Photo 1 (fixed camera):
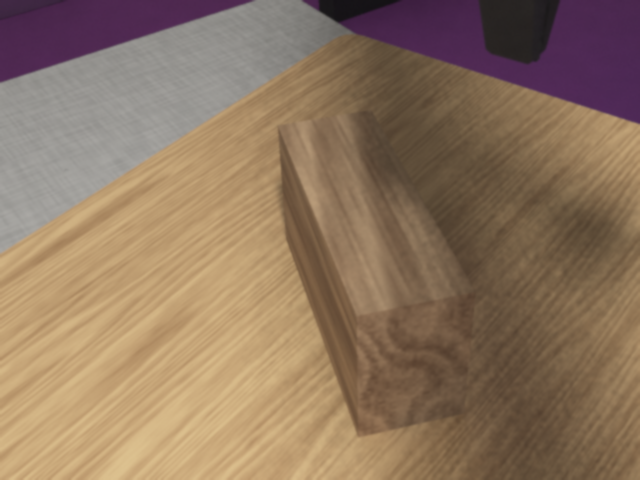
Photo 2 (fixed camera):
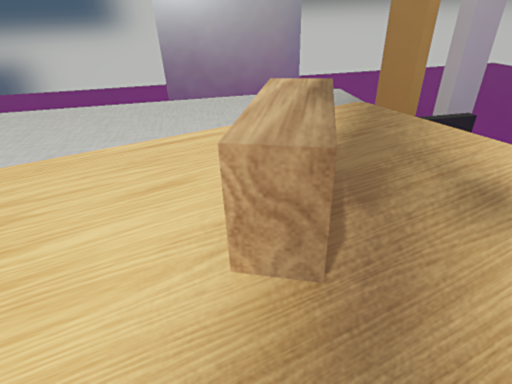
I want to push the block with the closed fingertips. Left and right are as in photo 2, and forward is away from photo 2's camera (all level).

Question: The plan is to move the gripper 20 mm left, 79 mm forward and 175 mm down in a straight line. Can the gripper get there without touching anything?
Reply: No.
